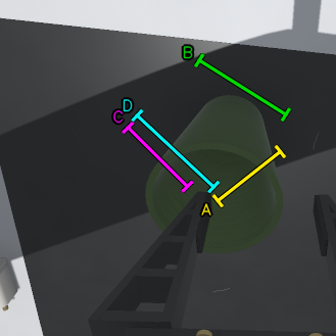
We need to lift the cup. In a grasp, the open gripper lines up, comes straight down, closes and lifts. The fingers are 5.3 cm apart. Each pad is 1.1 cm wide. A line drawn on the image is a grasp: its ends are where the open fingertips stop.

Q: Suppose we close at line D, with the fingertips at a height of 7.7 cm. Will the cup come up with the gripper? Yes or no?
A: Yes
